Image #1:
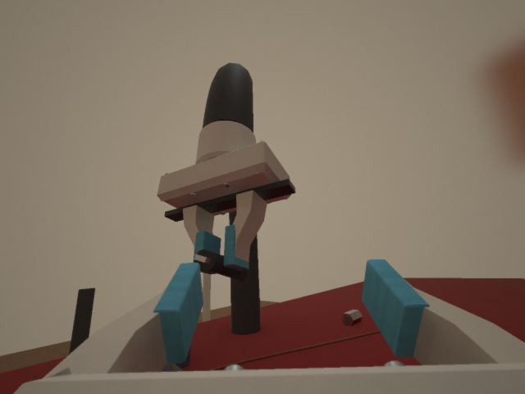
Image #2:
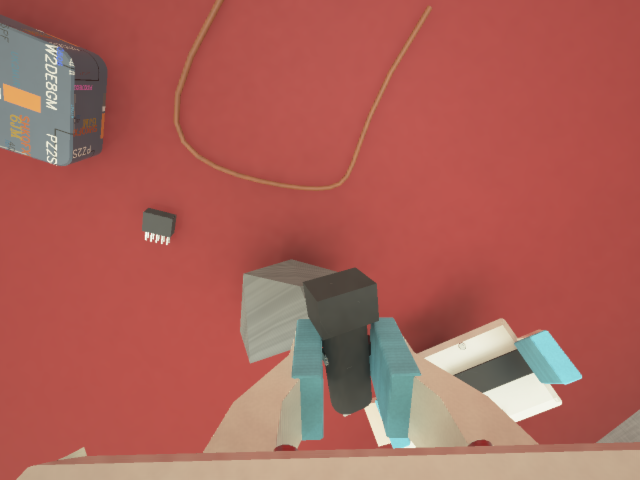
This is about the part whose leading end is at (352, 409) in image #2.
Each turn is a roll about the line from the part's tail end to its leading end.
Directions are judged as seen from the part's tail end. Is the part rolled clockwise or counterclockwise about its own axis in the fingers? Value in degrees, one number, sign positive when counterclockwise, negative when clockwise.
19

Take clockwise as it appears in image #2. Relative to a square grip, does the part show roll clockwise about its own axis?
no

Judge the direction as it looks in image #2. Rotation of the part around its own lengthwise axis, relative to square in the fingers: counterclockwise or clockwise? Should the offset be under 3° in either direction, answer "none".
counterclockwise

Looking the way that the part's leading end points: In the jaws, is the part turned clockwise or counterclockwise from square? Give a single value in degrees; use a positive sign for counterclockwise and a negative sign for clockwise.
19
